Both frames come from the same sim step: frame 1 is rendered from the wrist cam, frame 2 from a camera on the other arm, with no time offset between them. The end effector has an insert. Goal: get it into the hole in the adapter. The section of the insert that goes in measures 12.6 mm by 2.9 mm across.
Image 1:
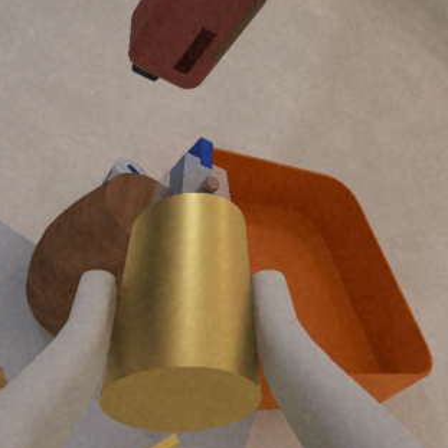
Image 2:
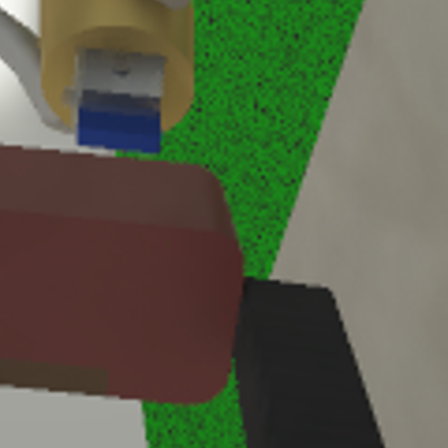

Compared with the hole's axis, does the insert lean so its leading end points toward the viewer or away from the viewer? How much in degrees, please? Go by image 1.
toward, 1.2 degrees
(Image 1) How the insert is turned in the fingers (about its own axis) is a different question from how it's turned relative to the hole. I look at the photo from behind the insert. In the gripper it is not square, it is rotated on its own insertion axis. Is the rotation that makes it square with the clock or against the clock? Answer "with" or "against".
against
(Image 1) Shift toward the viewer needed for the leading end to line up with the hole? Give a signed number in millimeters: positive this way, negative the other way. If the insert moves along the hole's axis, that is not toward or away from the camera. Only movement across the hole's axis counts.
+3.2
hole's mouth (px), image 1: (194, 53)
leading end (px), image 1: (191, 155)
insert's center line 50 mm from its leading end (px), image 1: (180, 369)
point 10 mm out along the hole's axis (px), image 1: (194, 82)
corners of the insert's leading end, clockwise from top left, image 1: (201, 136), (212, 142), (181, 173), (171, 168)
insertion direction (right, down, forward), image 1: [0.01, -0.85, 0.53]
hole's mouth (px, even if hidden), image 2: (106, 245)
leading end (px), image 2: (118, 141)
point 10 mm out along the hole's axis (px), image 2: (103, 200)
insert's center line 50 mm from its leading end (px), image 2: (115, 22)
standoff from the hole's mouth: 29.5 mm
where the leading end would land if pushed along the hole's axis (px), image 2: (130, 256)
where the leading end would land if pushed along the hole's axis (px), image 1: (192, 64)
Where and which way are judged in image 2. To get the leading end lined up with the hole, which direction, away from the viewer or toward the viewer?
toward
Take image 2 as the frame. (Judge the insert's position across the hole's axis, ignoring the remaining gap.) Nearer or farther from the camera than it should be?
farther
